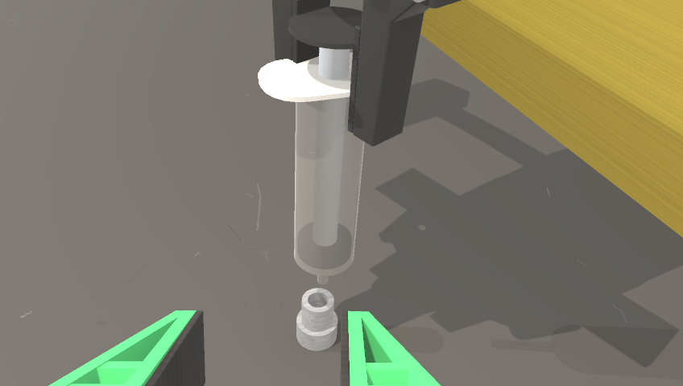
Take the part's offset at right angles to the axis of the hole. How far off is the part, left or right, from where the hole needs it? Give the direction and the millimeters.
1.5 mm right
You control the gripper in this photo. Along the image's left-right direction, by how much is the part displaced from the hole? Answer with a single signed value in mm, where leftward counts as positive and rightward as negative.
-1.5 mm
